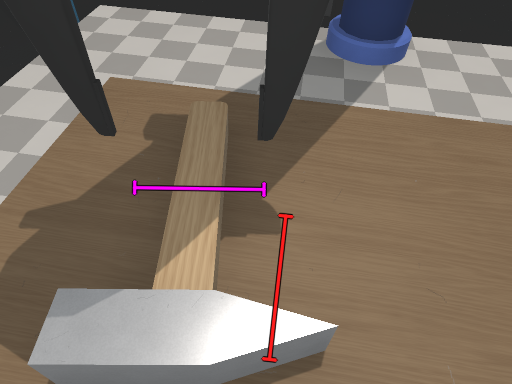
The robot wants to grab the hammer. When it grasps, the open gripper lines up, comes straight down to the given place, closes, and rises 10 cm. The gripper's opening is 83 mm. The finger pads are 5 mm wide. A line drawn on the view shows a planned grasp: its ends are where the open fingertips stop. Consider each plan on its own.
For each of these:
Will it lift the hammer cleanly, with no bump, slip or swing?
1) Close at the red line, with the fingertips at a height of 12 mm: No.
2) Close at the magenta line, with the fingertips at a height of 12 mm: No.
